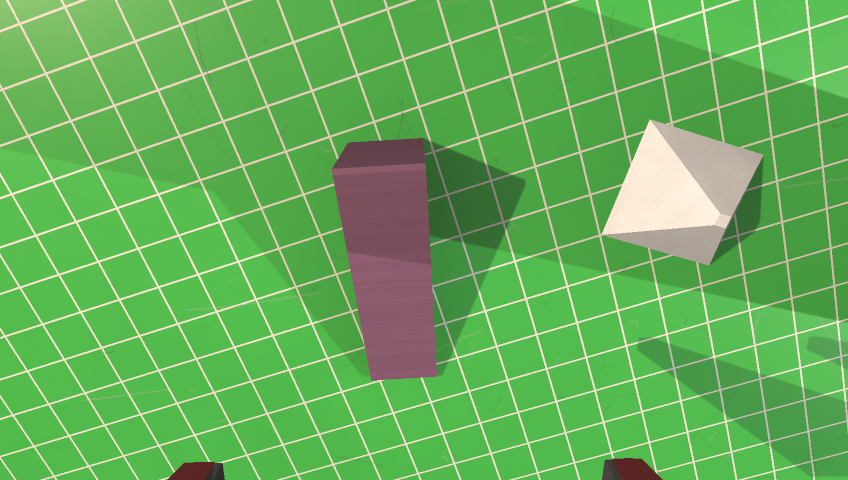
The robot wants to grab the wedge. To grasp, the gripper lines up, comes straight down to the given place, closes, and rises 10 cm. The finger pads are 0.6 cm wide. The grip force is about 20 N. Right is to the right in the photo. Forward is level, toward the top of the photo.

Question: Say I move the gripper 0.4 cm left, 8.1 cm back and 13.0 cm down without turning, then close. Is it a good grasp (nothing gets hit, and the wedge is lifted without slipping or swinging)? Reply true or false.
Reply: false

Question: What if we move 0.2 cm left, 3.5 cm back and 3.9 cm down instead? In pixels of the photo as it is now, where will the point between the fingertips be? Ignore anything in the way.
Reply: (408, 474)
